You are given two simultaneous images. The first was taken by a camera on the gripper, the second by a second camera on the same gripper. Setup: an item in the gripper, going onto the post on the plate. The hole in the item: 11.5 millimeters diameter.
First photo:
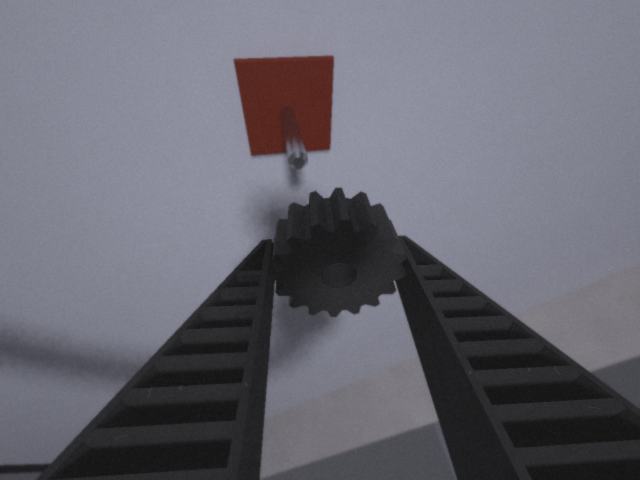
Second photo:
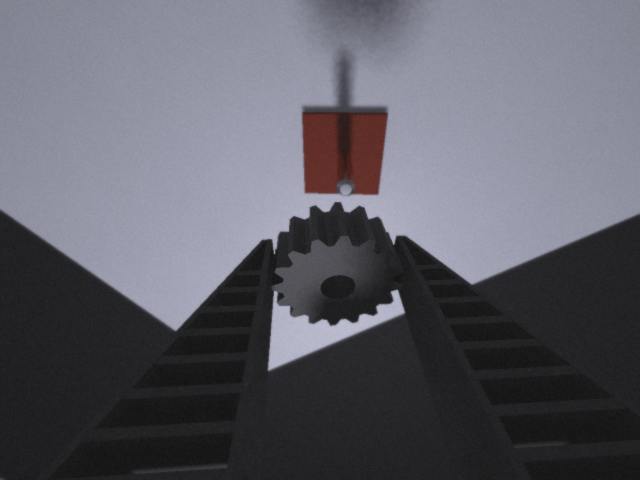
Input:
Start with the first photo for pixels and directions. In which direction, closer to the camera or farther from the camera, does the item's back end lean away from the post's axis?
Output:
Closer

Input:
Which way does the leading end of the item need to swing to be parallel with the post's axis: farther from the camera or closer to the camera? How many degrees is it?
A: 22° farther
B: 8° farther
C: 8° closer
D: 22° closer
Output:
C

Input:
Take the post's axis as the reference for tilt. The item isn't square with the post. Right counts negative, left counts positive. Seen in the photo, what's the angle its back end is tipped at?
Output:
5°
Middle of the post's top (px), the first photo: (298, 162)
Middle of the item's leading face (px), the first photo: (333, 240)
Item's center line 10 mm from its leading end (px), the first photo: (336, 258)
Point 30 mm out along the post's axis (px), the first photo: (307, 198)
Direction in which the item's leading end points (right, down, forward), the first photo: [-0.06, -0.63, 0.77]
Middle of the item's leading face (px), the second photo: (332, 251)
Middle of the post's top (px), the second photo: (345, 189)
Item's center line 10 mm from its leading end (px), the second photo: (335, 270)
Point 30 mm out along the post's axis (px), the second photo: (346, 215)
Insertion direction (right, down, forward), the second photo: [0.06, -0.54, 0.84]
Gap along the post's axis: 57.2 mm
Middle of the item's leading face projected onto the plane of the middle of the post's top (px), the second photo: (335, 191)
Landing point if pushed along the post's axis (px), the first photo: (309, 160)

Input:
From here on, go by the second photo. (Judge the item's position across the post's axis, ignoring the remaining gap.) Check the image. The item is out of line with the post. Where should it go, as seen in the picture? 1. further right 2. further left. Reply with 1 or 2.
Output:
1

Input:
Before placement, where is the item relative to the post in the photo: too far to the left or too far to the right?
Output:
It's too far to the left.
